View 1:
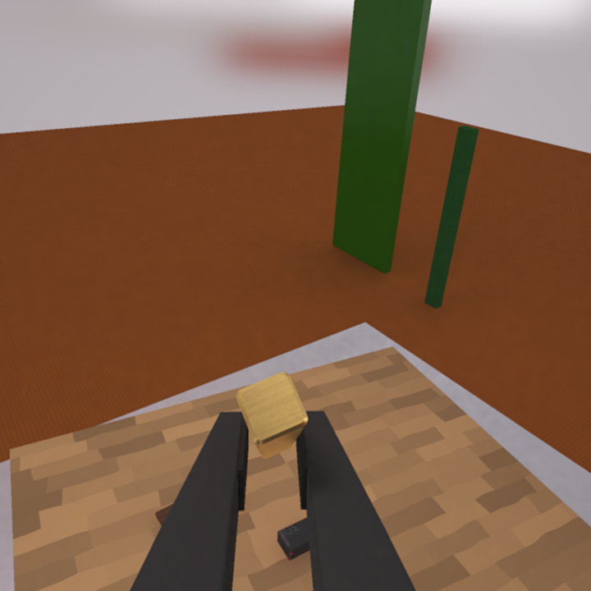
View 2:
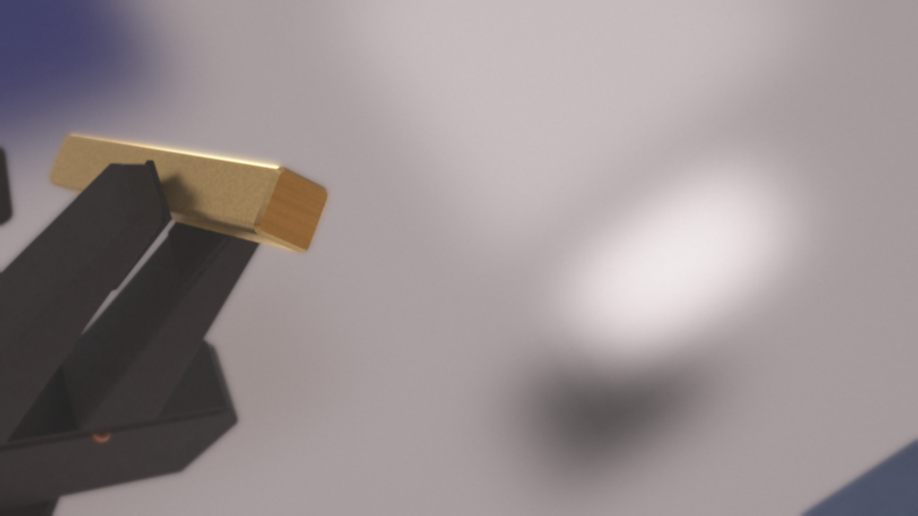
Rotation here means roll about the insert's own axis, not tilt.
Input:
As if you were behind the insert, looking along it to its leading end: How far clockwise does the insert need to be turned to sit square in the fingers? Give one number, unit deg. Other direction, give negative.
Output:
22
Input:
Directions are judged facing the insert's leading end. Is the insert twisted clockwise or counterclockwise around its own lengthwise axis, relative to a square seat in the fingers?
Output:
Clockwise
